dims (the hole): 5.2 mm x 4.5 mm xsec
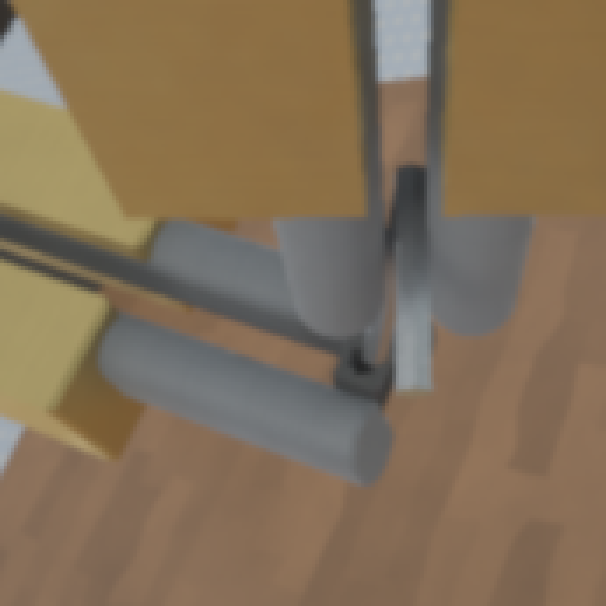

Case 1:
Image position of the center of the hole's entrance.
[362, 360]
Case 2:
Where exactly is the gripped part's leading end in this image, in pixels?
[374, 354]
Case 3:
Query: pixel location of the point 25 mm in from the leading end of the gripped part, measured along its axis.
[384, 307]
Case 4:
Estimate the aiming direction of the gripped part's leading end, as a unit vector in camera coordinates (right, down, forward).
[-0.08, 0.39, 0.92]
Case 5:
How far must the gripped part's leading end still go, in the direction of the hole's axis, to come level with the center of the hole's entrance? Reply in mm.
3 mm
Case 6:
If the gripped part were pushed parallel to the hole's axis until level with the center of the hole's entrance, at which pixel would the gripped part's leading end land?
[374, 359]
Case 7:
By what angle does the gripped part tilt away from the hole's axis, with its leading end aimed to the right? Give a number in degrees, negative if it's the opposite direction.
-5
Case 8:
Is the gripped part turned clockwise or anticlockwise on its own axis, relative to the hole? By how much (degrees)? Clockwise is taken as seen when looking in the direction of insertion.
Can't tell exactly from this view: somewhere between 3° anticlockwise and 36° anticlockwise. A closer look or another angle would help.
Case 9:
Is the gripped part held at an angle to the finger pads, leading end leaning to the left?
yes
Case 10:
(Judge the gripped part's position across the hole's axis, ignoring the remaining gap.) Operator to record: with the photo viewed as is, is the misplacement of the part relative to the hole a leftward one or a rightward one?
Rightward
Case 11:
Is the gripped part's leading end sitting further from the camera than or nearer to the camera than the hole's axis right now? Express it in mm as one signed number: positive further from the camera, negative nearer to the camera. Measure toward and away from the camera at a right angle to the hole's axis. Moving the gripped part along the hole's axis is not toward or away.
0
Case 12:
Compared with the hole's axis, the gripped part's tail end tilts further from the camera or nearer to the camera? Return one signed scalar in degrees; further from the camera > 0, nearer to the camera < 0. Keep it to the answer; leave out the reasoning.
-1
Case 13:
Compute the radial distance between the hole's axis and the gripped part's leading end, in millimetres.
2
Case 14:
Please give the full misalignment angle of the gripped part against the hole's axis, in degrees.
5
